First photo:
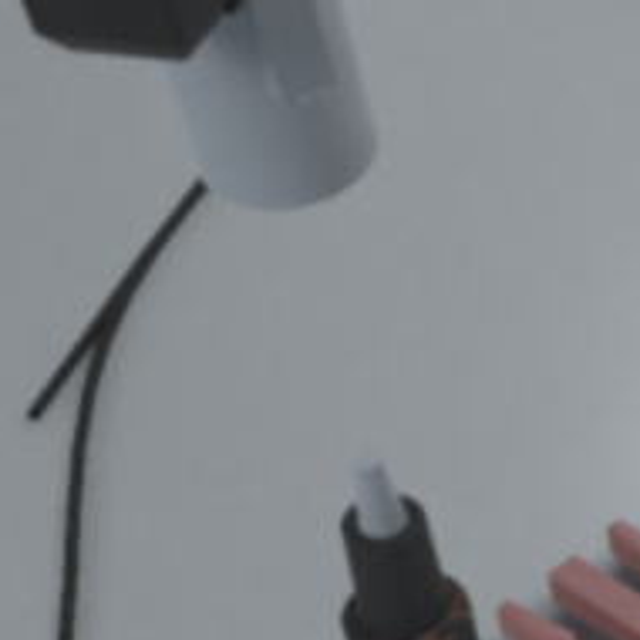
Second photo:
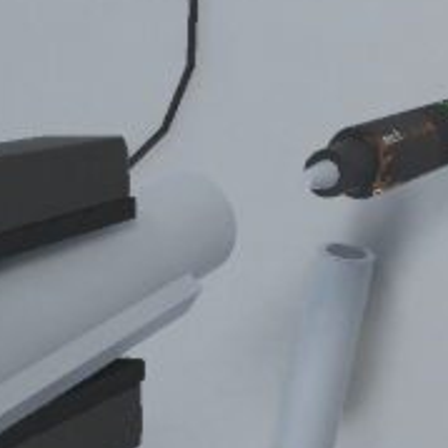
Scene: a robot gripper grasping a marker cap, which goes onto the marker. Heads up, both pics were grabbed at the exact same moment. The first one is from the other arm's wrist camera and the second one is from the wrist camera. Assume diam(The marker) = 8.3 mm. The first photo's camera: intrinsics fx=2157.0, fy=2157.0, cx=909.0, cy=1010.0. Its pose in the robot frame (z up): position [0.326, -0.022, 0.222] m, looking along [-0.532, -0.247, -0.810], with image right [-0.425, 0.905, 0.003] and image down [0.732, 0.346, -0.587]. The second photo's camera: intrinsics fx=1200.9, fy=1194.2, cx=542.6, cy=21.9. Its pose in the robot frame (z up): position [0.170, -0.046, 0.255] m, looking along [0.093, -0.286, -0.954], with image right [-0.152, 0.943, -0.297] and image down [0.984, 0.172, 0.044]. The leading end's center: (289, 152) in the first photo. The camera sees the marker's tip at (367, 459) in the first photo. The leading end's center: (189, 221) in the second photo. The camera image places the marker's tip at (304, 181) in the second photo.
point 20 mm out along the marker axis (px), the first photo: (315, 253)
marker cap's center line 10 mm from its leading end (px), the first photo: (250, 31)
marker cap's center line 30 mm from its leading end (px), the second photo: (13, 314)
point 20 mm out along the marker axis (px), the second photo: (228, 208)
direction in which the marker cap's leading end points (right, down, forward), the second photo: [0.30, -0.15, 0.94]
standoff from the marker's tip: 28.6 mm
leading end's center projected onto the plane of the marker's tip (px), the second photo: (304, 181)
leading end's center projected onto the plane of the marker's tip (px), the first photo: (367, 459)
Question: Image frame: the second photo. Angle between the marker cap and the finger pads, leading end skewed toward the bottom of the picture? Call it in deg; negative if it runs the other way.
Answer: -5.7
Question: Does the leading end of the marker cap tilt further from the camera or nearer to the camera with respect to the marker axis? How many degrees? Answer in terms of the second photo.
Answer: nearer, 2.0 degrees
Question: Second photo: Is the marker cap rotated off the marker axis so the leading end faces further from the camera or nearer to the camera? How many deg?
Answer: nearer, 2.0 degrees
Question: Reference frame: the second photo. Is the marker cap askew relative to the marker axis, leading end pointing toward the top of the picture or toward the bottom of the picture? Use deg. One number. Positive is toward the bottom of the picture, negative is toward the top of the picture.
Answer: -5.5
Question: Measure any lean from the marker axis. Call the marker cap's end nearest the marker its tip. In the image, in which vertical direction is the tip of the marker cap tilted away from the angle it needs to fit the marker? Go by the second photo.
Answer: Up
